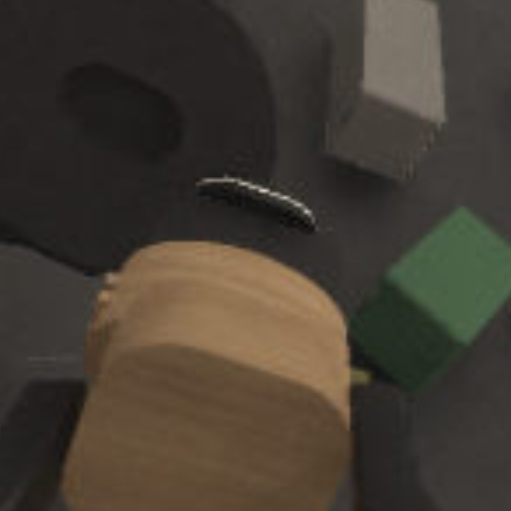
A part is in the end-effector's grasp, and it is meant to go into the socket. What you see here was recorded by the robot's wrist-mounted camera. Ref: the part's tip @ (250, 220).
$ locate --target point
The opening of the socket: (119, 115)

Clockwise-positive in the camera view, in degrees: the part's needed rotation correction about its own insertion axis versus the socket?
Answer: 5°
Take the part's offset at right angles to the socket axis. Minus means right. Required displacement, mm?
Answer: 27.3 mm
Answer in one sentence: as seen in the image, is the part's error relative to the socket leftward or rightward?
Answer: Its error is rightward.
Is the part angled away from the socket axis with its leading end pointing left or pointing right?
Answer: left
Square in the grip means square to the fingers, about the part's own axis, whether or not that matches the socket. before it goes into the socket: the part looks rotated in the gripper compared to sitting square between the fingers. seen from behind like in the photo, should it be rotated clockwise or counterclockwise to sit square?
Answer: counterclockwise
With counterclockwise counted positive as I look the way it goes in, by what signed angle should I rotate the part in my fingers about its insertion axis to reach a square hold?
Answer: 20°
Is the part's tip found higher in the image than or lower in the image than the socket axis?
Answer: lower
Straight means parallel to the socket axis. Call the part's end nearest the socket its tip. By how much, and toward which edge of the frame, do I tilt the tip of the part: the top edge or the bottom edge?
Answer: 2° toward the bottom edge
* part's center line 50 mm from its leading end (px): (224, 365)
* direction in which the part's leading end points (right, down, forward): [-0.01, -0.36, 0.93]
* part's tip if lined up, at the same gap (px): (89, 142)
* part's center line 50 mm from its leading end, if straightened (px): (211, 352)
